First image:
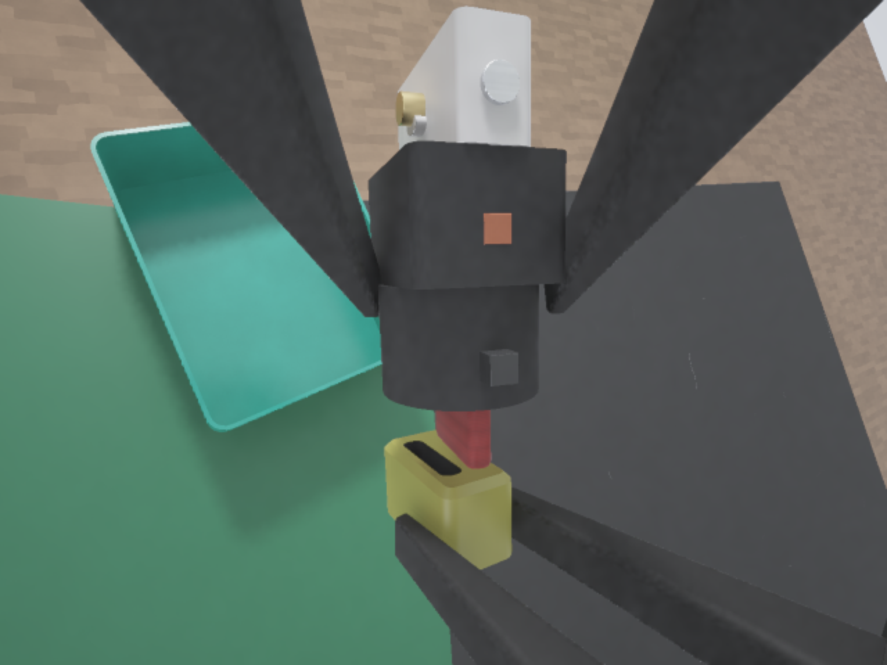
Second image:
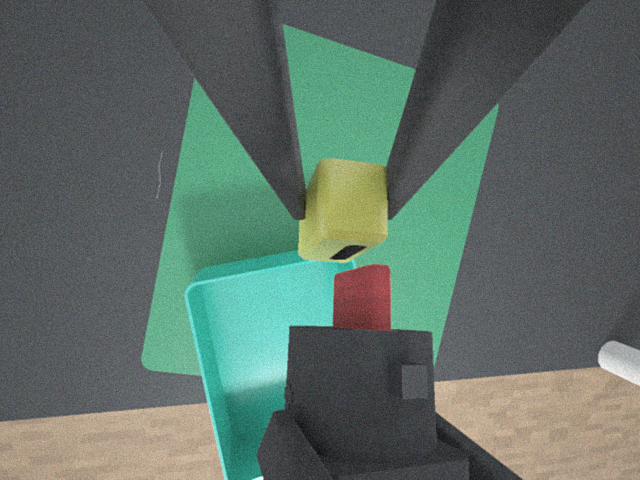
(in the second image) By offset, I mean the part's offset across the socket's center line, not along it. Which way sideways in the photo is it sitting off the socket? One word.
right
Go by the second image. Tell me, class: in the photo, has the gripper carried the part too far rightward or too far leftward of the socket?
It has carried it too far rightward.
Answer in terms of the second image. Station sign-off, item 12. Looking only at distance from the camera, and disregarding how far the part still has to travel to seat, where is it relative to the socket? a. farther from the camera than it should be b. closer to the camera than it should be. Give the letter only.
b
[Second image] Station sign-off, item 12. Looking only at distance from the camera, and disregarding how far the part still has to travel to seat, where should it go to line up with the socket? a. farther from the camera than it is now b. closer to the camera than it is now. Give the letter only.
a
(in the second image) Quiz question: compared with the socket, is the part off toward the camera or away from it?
Toward it
